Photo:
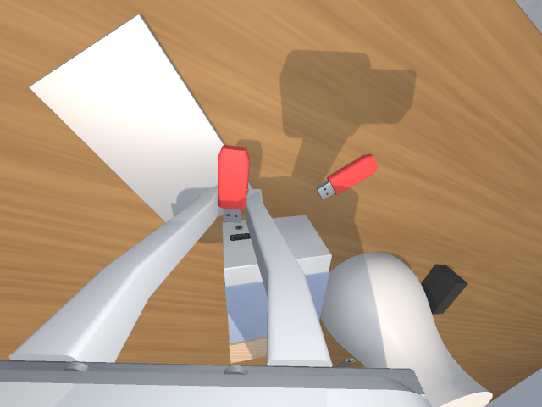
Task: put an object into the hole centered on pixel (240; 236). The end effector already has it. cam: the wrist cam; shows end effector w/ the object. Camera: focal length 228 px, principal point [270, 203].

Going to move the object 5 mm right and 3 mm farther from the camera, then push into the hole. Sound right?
No. Swing the object's back end 4° left and 5° farther from the camera, pivoting on its tip. Turn it 12° counterclockwise, as seen from its back end. Then make that move, and slide it straight in.
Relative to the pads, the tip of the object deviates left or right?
Left
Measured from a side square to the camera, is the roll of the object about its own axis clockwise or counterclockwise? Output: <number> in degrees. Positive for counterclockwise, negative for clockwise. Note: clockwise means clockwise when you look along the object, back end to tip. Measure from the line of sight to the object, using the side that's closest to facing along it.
-8
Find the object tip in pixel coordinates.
[232, 220]
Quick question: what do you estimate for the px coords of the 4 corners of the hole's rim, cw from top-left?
[231, 235], [248, 233], [249, 238], [231, 240]
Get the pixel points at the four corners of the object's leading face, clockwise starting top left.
[224, 217], [241, 219], [240, 223], [223, 221]
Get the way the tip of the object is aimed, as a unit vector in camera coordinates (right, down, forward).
[-0.11, 0.83, 0.54]
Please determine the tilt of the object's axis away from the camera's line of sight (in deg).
52°
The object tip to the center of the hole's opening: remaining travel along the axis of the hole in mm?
17 mm
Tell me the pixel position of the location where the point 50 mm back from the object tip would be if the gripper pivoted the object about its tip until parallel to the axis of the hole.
[227, 147]
